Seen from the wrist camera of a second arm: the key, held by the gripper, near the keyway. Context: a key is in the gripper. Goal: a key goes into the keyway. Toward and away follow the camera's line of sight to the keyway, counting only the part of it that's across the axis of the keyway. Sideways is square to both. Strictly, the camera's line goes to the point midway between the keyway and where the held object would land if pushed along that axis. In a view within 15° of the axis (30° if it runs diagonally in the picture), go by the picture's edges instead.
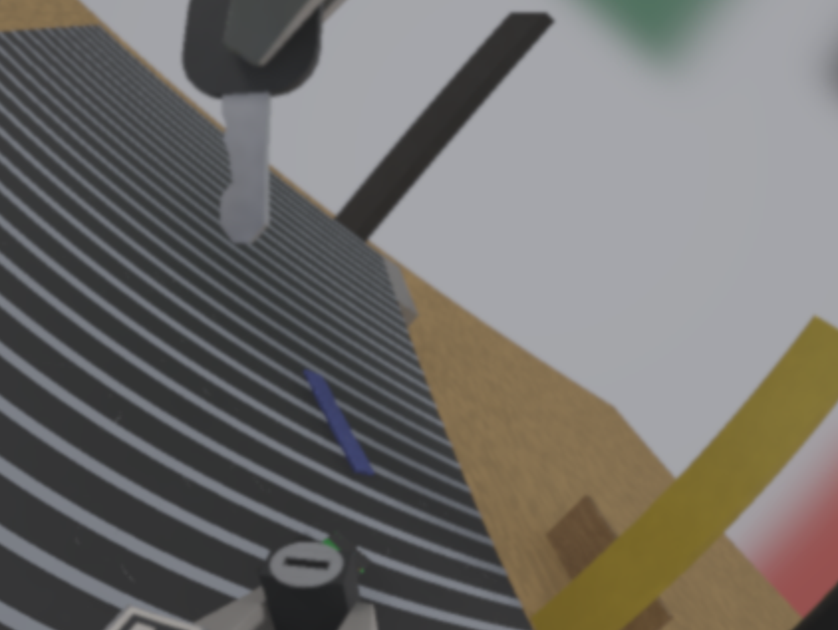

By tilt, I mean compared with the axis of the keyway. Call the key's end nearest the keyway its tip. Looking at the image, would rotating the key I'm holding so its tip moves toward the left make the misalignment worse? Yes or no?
Yes
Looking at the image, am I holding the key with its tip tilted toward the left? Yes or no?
Yes
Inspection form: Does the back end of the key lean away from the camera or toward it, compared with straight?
The back end leans 14° away from the camera.
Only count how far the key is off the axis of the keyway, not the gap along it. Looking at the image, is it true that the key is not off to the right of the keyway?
Yes
